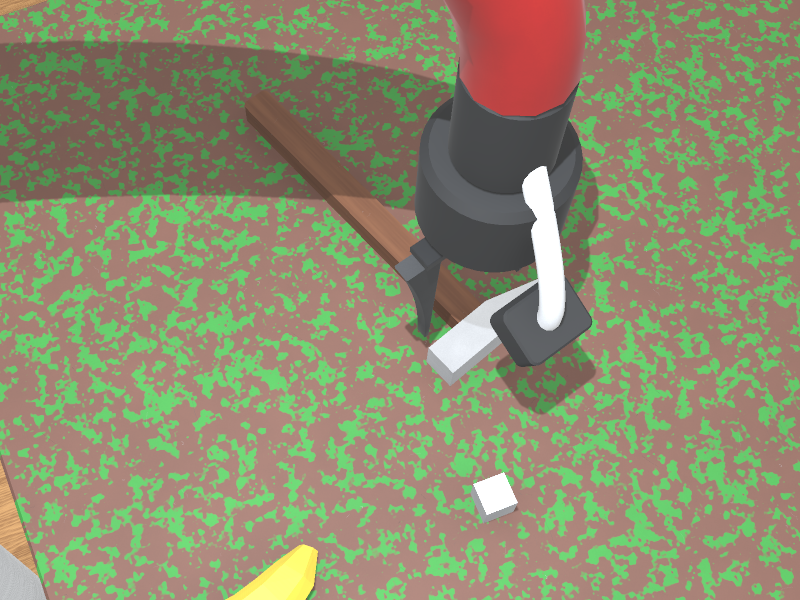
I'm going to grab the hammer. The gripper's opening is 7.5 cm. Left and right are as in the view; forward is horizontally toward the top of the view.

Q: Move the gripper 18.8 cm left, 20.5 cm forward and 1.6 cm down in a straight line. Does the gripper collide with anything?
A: No
